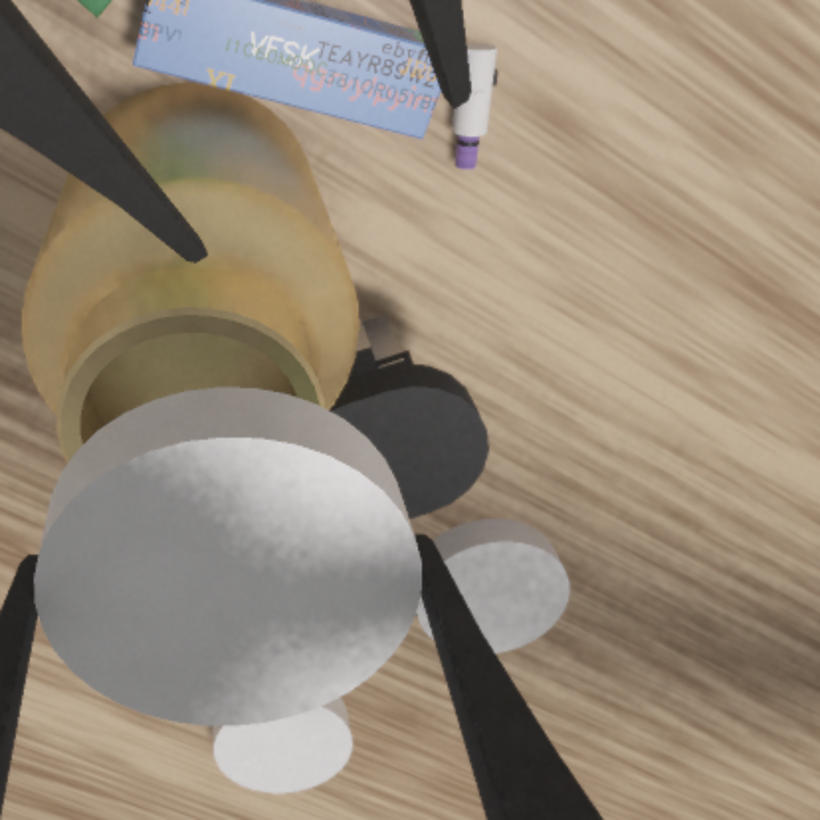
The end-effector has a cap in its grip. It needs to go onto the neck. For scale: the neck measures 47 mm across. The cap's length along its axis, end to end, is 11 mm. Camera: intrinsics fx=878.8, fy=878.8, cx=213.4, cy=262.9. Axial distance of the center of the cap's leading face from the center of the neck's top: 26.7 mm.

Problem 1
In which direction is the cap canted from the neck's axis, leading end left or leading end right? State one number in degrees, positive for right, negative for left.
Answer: 0
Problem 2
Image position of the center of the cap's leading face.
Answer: (225, 535)
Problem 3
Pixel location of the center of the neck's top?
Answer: (191, 429)
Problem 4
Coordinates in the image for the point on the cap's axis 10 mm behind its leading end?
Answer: (228, 588)
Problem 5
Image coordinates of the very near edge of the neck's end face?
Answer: (187, 315)
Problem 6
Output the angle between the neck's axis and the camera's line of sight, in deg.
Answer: 36°
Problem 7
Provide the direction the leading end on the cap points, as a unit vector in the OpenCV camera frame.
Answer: [-0.02, -0.43, 0.90]
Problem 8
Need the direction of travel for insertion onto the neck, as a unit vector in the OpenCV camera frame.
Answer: [-0.02, -0.43, 0.90]
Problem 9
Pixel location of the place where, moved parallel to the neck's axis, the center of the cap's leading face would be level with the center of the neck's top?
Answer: (220, 426)
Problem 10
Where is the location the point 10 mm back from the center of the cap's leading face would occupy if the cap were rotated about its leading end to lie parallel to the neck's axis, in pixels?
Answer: (228, 588)
